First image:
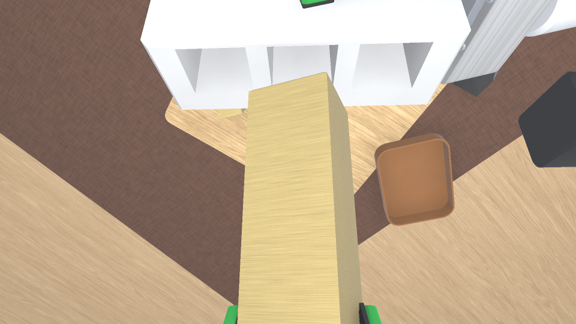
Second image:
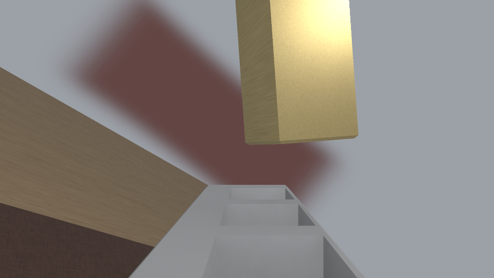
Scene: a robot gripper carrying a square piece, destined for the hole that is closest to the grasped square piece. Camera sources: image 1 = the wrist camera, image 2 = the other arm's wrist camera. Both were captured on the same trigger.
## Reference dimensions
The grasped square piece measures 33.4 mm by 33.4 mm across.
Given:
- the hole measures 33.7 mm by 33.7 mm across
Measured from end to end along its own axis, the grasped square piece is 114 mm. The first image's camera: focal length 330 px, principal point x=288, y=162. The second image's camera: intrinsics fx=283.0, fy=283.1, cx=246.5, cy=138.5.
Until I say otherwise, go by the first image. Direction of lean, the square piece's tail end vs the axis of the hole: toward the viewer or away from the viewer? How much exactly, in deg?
4.0° away
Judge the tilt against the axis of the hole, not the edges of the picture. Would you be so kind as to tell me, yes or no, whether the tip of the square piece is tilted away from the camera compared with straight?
No
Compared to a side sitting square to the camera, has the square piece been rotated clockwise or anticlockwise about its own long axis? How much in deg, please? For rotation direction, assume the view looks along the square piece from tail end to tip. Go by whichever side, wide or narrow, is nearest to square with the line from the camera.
20.3° anticlockwise
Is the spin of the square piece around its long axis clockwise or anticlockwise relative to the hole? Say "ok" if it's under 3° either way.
anticlockwise
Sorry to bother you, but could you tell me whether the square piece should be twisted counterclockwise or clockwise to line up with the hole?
Clockwise
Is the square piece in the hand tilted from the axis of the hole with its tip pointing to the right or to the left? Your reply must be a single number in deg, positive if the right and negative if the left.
0.1
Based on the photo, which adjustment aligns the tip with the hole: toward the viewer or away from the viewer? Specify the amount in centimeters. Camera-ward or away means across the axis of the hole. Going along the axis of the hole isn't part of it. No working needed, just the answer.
1.4 cm away
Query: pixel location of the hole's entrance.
x=302, y=70
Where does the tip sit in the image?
x=300, y=100
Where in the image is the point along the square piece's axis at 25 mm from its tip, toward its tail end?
x=301, y=153
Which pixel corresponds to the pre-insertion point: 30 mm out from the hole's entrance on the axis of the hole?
x=303, y=119
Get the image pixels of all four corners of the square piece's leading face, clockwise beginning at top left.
x=252, y=90, x=324, y=71, x=344, y=110, x=282, y=123
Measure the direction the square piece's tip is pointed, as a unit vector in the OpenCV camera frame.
[0.00, -0.93, 0.37]
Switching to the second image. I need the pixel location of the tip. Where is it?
x=297, y=141
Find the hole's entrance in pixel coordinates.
x=264, y=213
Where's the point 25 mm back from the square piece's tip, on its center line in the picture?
x=293, y=81
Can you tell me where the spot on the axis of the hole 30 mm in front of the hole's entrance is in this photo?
x=264, y=139
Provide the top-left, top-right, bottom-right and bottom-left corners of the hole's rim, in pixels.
x=226, y=203, x=298, y=203, x=315, y=225, x=219, y=225
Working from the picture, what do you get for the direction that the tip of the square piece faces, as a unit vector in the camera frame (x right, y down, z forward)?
[0.07, 1.00, 0.00]
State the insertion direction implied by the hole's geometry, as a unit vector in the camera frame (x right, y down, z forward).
[0.00, 1.00, 0.00]
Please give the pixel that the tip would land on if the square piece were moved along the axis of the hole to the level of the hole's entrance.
x=297, y=212
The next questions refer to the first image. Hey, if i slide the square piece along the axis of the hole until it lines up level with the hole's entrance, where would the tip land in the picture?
x=299, y=50
